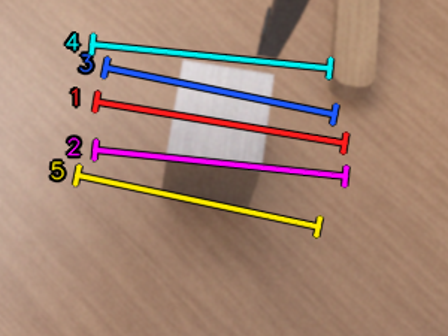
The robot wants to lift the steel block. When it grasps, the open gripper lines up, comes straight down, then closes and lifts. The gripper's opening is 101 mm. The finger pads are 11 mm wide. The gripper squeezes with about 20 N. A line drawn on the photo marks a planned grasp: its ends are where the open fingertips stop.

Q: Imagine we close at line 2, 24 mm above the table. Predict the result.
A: It's held firmly, and lifts cleanly.
